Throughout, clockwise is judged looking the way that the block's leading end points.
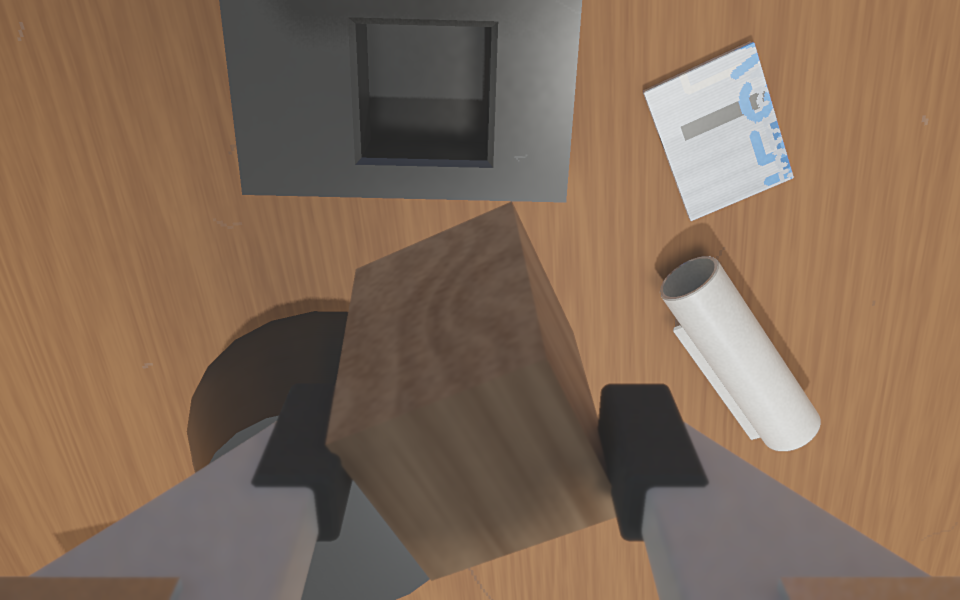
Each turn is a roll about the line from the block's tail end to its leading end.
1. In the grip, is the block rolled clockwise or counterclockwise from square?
Counterclockwise
